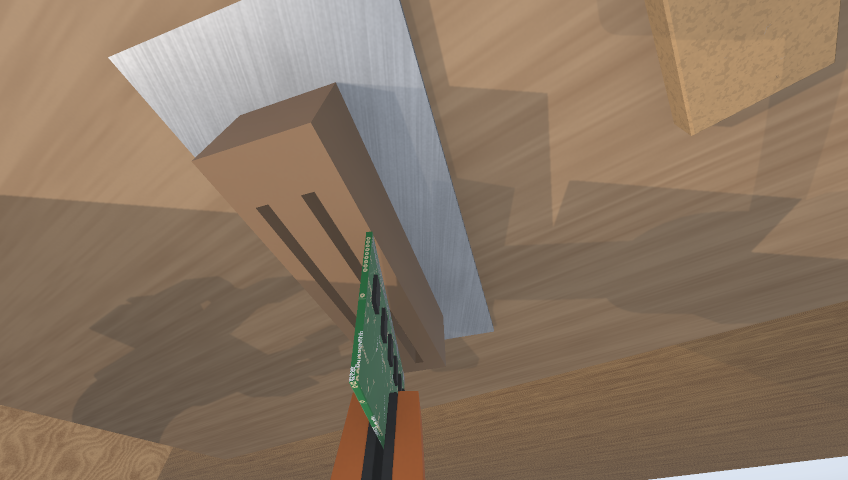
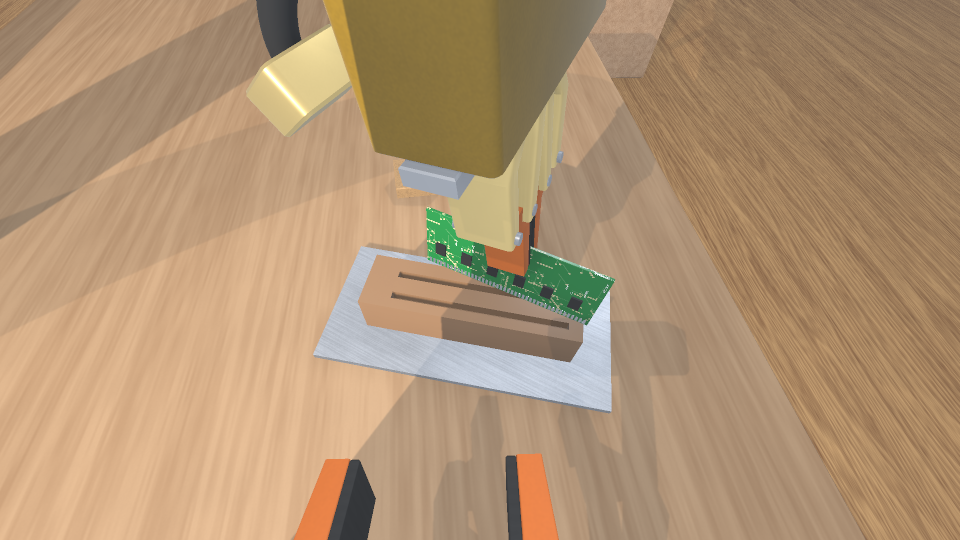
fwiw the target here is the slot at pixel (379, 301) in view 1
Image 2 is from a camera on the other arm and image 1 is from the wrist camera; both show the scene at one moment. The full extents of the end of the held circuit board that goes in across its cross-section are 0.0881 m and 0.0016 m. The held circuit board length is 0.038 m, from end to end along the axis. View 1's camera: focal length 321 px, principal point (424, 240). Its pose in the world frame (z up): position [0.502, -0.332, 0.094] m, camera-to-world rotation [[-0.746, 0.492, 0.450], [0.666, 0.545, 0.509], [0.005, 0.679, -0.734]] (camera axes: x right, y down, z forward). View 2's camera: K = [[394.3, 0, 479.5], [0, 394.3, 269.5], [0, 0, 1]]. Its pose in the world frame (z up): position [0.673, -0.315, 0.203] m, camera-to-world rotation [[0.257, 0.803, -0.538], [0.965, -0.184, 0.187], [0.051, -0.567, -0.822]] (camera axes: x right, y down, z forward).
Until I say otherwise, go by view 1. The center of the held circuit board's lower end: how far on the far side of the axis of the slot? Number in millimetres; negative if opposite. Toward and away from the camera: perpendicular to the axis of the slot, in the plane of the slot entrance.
+9.9

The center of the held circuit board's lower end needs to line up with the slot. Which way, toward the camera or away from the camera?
toward

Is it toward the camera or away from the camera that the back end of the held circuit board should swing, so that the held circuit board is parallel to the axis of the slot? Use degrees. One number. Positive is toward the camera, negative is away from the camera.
+1

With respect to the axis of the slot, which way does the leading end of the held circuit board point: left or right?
left

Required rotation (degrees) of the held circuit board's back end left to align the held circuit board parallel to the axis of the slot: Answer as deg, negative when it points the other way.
+3

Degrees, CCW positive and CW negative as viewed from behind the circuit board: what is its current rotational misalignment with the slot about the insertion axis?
-14°

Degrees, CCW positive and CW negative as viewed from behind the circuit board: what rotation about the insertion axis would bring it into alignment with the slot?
14°

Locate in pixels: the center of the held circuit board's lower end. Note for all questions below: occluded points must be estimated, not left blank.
(390, 324)

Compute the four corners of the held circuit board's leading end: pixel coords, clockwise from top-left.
(367, 237), (373, 237), (404, 375), (400, 375)

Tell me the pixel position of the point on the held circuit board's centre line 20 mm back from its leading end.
(389, 381)

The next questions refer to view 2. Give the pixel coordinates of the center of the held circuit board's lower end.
(504, 290)

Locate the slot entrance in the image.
(483, 288)

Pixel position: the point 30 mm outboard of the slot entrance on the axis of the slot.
(487, 254)

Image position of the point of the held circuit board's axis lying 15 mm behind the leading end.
(509, 273)

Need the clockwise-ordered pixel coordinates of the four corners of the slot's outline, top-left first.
(400, 271), (569, 301), (569, 307), (398, 276)

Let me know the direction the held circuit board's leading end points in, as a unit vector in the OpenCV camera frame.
[-0.09, 0.59, 0.80]

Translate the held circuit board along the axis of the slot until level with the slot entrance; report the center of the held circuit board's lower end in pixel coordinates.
(504, 292)

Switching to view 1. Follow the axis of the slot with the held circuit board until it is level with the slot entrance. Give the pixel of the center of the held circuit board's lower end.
(391, 319)
